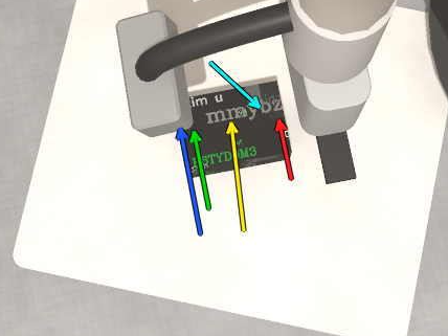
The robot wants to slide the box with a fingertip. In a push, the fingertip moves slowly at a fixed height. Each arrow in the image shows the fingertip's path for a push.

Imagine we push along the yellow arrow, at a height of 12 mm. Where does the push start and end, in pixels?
From [243, 230] to [231, 123]

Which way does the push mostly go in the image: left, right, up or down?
up

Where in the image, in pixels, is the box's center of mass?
[231, 130]

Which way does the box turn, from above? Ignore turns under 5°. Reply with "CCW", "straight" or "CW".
straight
